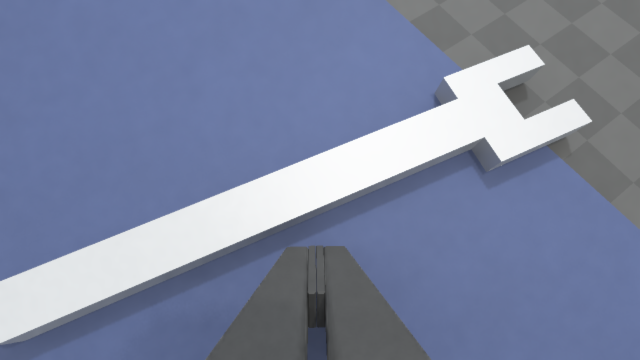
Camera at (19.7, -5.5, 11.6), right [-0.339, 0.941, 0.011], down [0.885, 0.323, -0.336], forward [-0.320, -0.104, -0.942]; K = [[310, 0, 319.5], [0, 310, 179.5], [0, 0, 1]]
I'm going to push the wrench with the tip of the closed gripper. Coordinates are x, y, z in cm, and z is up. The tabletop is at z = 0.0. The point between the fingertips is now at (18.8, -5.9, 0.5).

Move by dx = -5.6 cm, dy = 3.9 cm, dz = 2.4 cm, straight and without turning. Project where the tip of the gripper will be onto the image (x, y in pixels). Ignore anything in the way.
(492, 126)

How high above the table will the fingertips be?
2.9 cm

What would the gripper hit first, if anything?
Nothing
